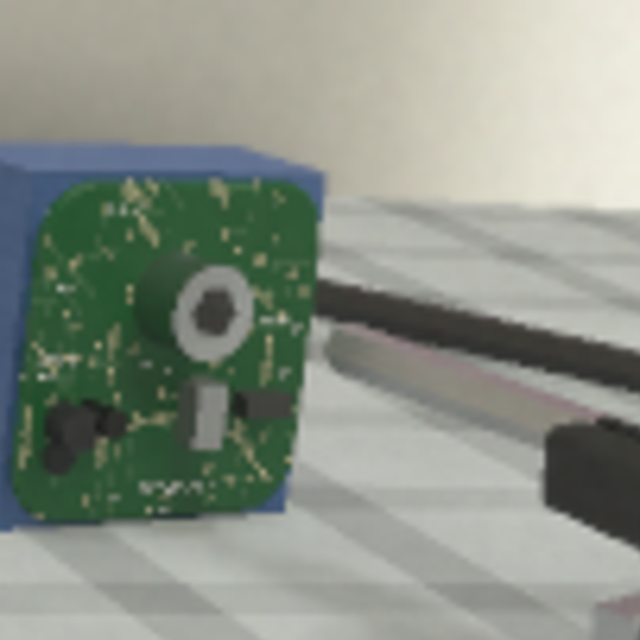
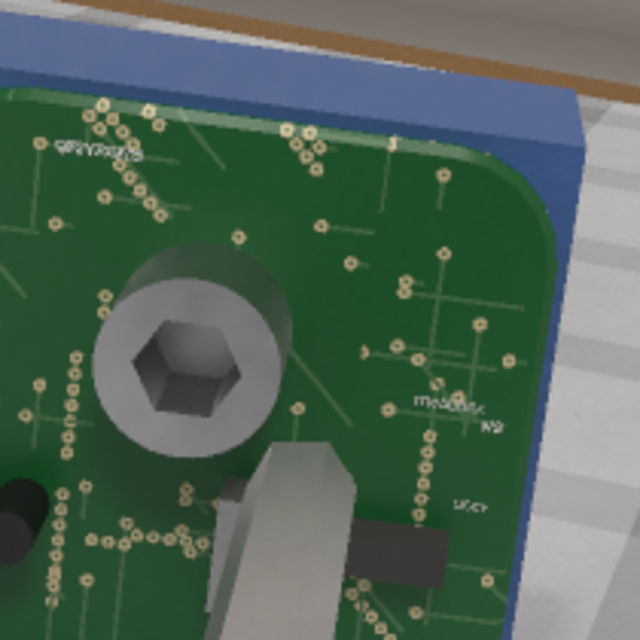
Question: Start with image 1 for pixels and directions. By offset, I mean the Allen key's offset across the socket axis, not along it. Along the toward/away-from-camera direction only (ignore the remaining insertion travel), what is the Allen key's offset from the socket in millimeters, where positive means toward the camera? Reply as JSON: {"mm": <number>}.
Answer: {"mm": -9.0}

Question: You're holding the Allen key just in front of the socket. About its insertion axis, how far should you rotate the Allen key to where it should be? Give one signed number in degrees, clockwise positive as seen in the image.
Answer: +8°

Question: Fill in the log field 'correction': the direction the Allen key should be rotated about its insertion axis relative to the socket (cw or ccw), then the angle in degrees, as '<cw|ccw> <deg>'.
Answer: cw 8
